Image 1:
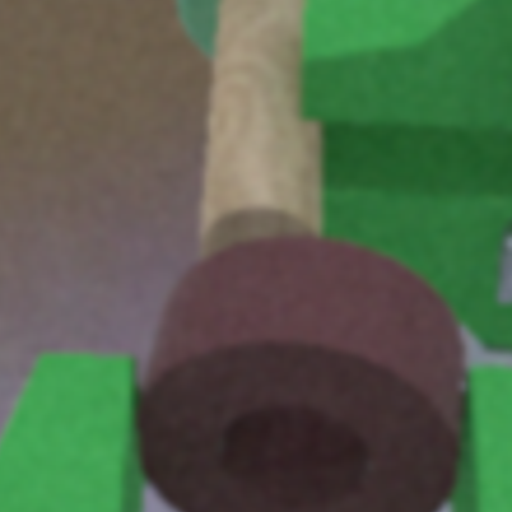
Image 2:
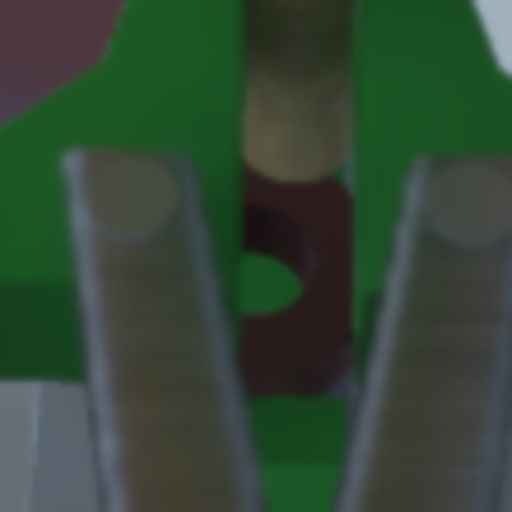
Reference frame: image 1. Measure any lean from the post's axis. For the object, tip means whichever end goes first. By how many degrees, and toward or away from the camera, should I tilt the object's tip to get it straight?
2.3 degrees, toward the camera.
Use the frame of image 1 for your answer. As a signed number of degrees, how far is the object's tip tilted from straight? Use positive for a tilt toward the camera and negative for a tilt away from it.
-2.3°
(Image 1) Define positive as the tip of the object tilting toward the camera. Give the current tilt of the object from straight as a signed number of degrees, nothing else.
-2.3
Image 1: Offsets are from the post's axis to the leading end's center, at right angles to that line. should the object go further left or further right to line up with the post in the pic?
further left
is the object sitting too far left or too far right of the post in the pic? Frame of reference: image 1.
too far right
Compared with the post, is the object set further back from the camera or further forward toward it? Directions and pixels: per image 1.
Further forward
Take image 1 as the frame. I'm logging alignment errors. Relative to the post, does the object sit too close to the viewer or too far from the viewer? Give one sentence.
It sits too close to the viewer.
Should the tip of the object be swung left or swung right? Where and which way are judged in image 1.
It should be swung left.
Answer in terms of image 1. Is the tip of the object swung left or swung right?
It's swung right.
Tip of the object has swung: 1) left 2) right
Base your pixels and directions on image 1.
2
